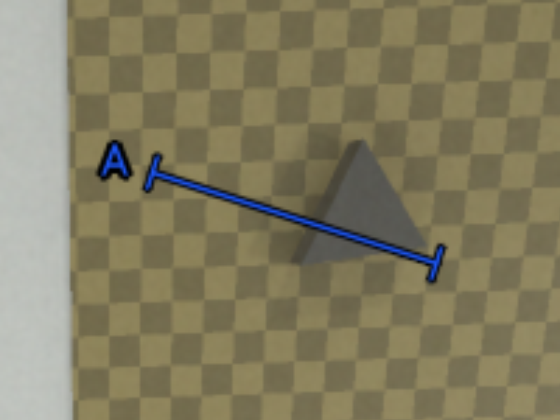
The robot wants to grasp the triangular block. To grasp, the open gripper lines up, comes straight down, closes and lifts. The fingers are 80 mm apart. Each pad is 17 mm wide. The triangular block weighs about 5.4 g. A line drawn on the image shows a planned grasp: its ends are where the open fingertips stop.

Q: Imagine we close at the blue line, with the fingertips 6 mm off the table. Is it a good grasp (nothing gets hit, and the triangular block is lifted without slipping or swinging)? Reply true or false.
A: true
